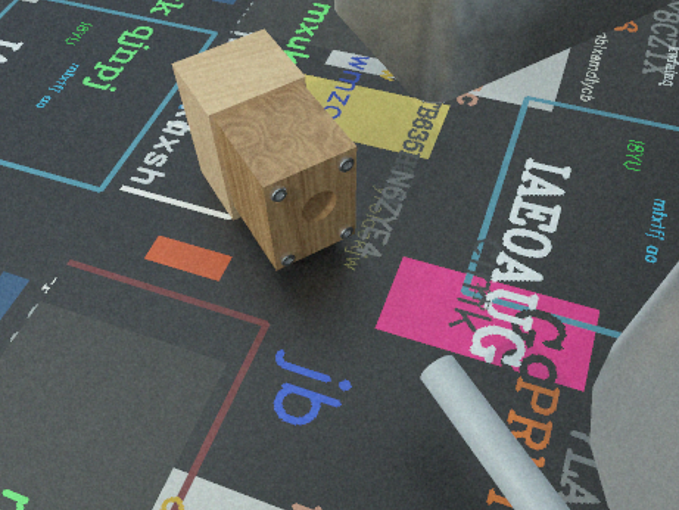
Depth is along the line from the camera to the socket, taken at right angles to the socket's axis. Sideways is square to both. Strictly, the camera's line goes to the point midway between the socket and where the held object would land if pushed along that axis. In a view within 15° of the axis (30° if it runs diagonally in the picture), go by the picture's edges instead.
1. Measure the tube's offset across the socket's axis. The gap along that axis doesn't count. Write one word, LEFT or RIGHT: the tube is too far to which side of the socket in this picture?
LEFT
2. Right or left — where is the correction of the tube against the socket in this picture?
Right
